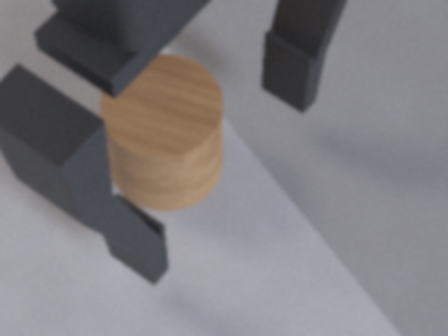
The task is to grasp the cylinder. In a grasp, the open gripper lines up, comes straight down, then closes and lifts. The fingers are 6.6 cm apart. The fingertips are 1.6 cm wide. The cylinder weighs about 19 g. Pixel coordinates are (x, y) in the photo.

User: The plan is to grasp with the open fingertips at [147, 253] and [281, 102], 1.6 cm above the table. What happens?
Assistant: A finger catches its edge, and pushes it aside.
